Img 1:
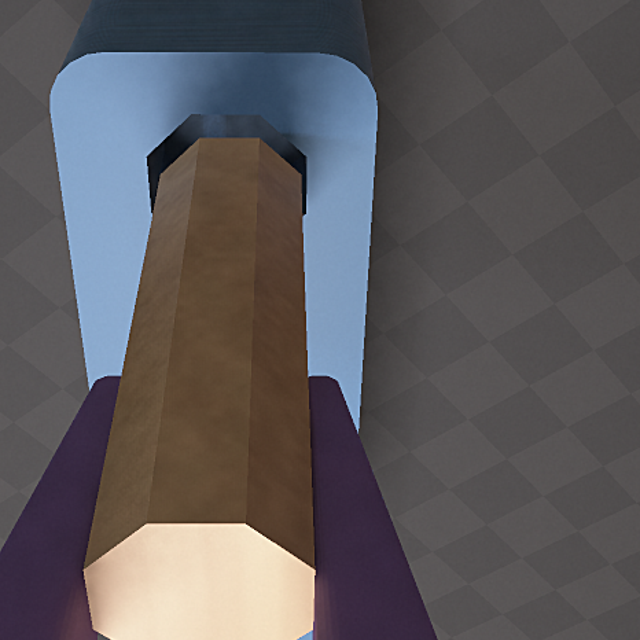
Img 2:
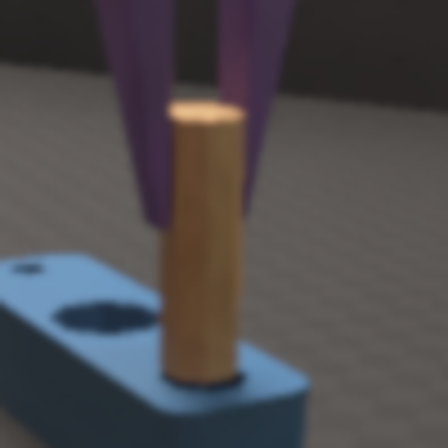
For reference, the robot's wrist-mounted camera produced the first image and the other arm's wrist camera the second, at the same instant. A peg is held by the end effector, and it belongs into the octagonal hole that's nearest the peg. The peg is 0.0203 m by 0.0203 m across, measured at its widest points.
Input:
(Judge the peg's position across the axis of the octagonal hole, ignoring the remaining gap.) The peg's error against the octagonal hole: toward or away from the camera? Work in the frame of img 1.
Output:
Away

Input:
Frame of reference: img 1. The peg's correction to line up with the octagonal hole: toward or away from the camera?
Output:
Toward

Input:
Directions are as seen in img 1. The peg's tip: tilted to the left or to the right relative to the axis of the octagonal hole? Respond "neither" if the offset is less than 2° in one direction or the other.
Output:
neither
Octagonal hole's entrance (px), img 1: (227, 185)
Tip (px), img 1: (231, 199)
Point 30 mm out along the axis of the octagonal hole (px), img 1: (214, 309)
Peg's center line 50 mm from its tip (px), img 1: (212, 446)
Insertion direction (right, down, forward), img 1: [0.01, -0.56, 0.83]
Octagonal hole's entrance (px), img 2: (203, 376)
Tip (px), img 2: (200, 367)
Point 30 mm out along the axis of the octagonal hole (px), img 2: (205, 271)
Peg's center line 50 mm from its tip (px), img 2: (200, 187)
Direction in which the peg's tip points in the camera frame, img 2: [-0.07, 0.91, 0.42]
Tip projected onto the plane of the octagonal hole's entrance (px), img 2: (199, 375)
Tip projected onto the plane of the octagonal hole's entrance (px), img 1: (232, 191)
